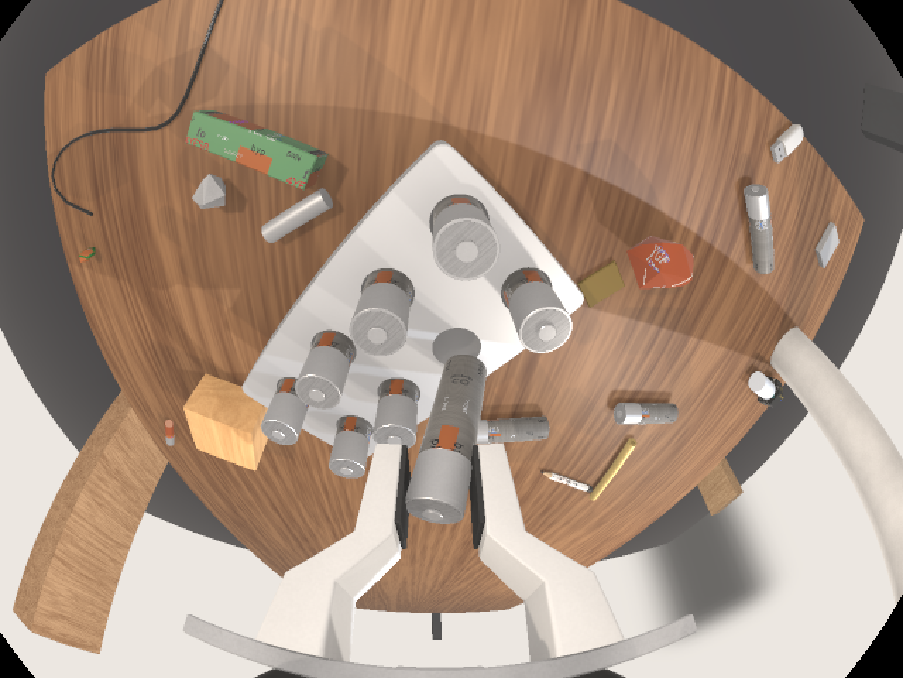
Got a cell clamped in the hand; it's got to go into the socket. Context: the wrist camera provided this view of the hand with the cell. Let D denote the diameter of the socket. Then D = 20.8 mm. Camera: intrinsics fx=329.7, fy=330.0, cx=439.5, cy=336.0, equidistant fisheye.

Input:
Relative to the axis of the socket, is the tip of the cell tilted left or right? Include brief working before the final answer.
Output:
Tip at (465, 370)
50 mm back along its center line: (442, 471)
If it were straight, that would be at (476, 473)
The difference has a component of 33.5 px left
At about 3.13 px/mm, that's 33.5 / 3.13 = 10.7 mm
Its rear end leans asin(10.7 / 50) = 12° that way, so its tip points right
=> right
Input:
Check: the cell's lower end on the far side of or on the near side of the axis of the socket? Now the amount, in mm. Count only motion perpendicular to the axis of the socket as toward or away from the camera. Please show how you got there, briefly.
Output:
Tip at (465, 370), socket at (456, 348)
Gap along the axis ≈ 5.6 mm
Pushed straight in, it lands at (464, 362)
Its miss has a component of 14.7 px to the far side
Scale that way ≈ 1.81 px/mm
Offset = 14.7 / 1.81 = 8.1 mm
=> 8.1 mm to the far side
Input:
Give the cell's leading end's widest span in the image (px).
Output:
43
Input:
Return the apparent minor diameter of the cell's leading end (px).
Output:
32
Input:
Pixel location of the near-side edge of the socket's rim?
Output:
(454, 327)
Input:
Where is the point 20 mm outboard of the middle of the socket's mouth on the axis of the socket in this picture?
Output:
(459, 380)
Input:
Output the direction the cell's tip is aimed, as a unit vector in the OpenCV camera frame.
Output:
[0.20, -0.57, 0.80]
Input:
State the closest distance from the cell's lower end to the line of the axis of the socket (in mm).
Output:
8.6
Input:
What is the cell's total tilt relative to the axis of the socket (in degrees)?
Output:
12
